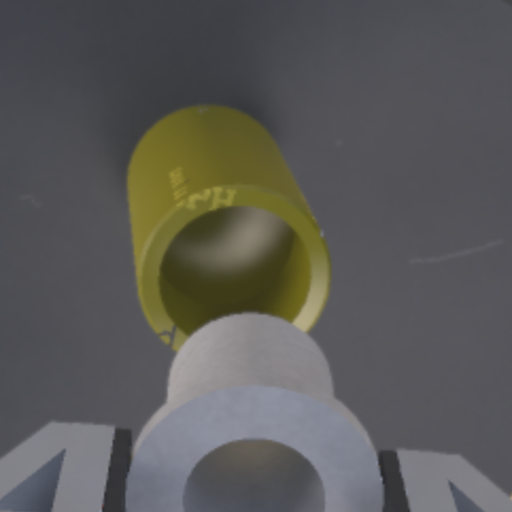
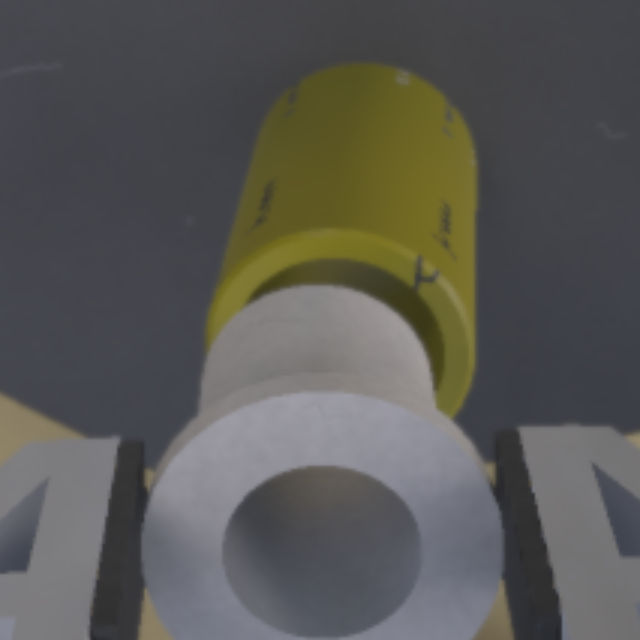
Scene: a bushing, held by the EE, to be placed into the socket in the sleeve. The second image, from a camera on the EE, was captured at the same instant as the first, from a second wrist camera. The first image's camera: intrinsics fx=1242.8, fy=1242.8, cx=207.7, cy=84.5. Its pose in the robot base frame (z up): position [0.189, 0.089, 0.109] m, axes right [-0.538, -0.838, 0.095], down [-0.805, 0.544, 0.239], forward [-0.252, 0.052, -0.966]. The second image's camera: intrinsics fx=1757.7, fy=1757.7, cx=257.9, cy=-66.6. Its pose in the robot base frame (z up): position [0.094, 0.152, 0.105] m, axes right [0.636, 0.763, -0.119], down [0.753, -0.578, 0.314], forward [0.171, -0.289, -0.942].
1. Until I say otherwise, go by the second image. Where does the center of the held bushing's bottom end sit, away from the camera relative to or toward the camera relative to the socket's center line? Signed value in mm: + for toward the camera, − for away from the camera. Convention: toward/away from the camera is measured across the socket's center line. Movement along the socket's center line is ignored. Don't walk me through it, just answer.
+5.0
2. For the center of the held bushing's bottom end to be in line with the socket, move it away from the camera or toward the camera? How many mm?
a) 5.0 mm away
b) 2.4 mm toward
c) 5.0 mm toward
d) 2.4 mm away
a
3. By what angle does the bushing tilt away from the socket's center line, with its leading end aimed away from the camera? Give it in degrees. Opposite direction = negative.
+3
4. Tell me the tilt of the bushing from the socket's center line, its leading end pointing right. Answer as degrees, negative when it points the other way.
-6
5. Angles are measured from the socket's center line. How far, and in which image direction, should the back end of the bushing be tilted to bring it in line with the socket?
6° to the left
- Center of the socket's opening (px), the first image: [235, 278]
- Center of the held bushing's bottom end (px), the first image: [250, 387]
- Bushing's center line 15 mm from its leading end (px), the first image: [253, 485]
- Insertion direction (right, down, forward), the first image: [-0.09, -0.24, 0.97]
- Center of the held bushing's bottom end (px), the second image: [316, 389]
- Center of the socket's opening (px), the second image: [338, 352]
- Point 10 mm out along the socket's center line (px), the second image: [326, 434]
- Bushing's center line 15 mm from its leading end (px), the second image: [321, 530]
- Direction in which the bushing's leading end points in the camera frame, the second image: [0.01, -0.27, 0.96]
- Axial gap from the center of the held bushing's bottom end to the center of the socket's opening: 12.6 mm
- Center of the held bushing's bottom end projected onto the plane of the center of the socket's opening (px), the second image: [332, 288]
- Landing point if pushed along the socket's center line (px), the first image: [233, 327]
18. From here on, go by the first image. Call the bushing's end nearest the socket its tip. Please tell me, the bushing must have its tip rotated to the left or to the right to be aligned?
To the left.
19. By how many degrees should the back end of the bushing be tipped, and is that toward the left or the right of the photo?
7°, toward the right.
